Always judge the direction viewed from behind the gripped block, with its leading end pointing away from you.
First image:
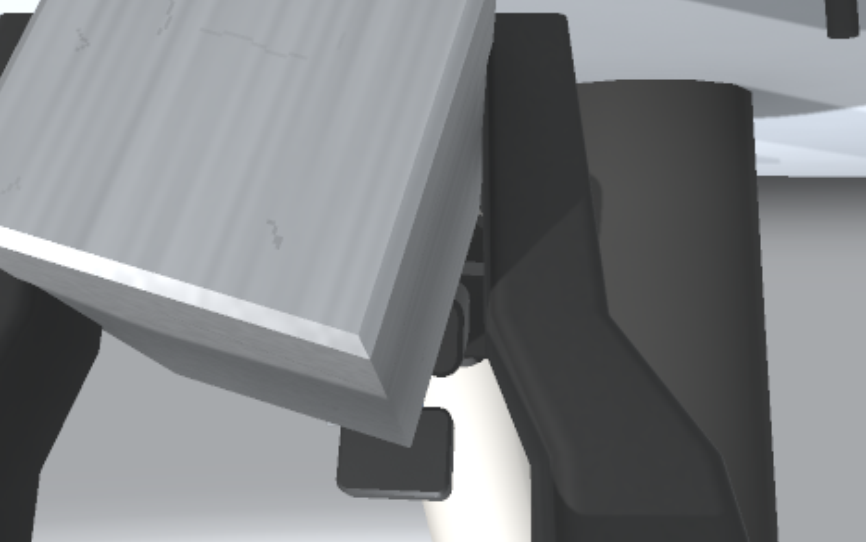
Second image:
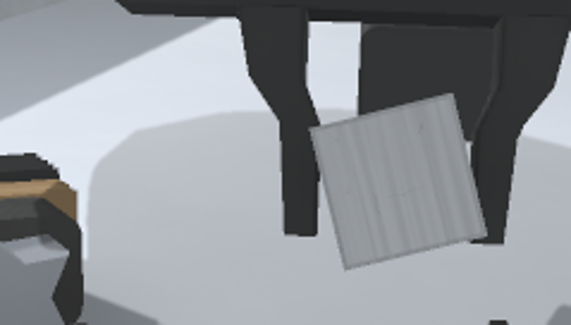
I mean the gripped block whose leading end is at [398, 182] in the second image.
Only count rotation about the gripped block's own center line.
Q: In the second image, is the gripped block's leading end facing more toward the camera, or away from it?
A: toward

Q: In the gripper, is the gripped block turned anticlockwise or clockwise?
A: clockwise
